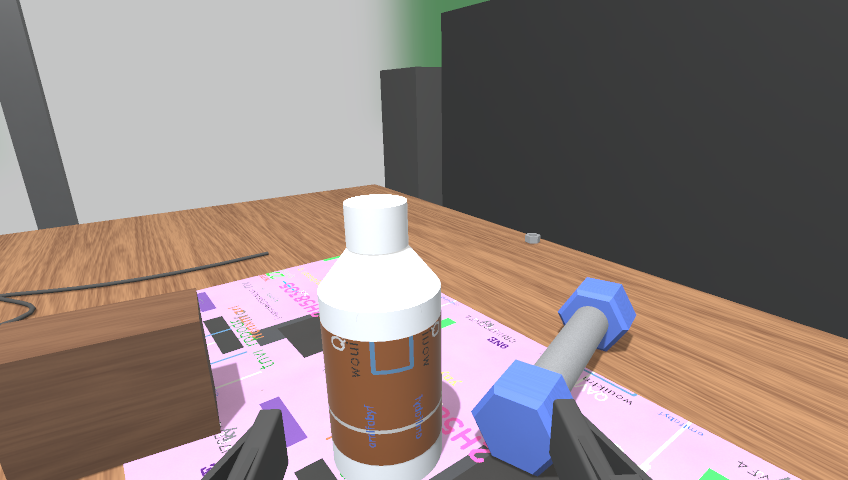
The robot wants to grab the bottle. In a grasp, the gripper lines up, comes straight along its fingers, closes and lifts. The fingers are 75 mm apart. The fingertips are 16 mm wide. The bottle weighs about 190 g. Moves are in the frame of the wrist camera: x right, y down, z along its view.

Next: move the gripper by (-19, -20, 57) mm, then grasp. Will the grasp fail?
Yes.
